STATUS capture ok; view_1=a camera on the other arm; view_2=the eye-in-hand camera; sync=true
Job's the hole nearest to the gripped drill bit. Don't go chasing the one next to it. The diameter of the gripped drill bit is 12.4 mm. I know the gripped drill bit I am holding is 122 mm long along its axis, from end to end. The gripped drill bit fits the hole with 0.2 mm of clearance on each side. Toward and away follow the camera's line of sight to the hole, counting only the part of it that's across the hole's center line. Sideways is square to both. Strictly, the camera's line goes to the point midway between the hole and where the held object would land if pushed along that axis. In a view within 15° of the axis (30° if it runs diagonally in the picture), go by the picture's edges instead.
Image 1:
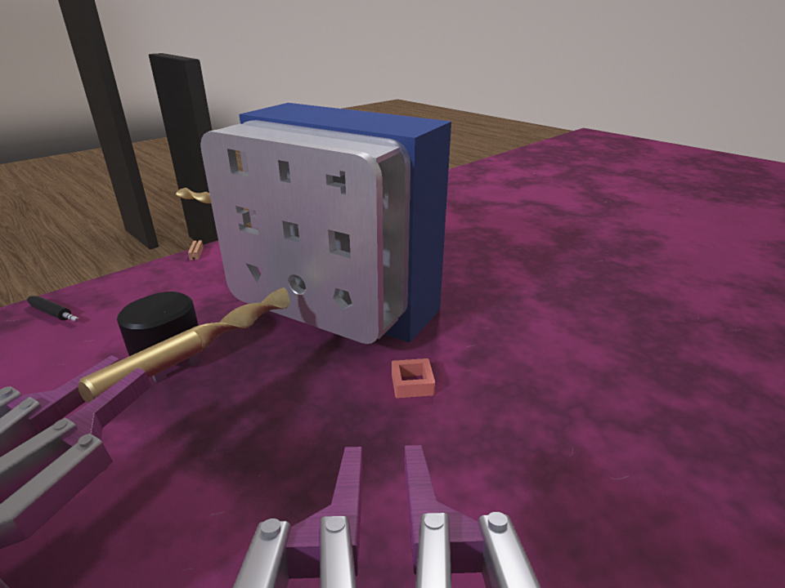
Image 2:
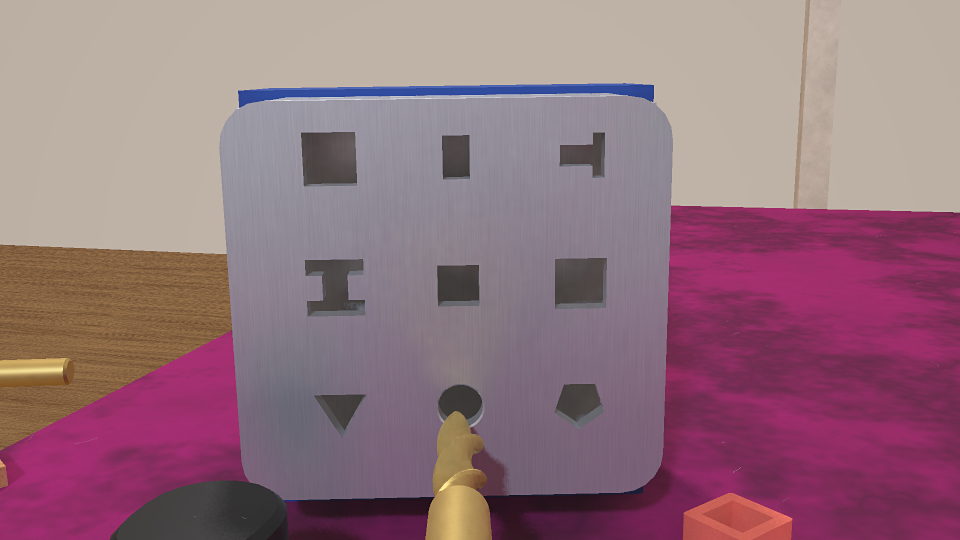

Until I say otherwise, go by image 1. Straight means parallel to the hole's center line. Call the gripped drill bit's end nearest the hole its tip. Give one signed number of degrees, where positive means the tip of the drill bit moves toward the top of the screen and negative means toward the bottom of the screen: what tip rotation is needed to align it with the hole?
6

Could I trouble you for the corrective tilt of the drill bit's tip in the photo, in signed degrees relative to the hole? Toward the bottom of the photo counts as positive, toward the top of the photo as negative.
-6°

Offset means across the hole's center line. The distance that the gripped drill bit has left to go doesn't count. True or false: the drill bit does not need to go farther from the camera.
True

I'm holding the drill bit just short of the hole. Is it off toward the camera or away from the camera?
It's off away from the camera.

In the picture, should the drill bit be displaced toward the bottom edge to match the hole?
No

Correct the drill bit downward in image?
No

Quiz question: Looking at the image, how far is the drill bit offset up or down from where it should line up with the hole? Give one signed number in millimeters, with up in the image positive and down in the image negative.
-2 mm

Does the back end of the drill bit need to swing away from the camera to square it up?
Yes

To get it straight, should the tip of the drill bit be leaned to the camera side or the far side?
Lean it 5° to the camera side.

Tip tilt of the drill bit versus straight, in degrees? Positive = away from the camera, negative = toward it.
+5°
